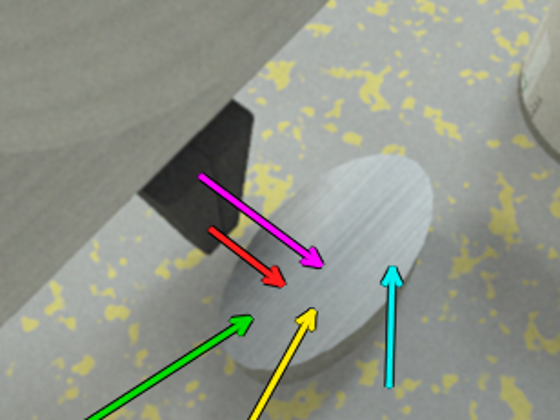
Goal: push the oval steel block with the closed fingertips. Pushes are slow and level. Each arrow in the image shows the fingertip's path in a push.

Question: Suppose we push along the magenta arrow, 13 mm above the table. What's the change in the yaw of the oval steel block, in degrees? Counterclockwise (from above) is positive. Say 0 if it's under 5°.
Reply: 0
